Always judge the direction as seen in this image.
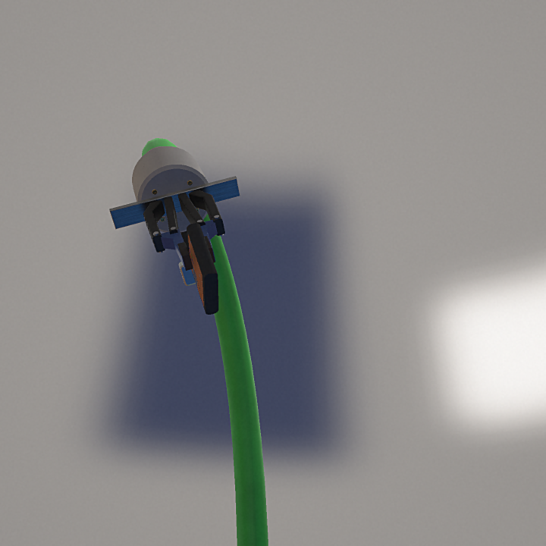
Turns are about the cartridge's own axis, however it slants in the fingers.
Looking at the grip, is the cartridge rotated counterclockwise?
no
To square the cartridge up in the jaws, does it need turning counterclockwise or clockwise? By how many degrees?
counterclockwise, 6°
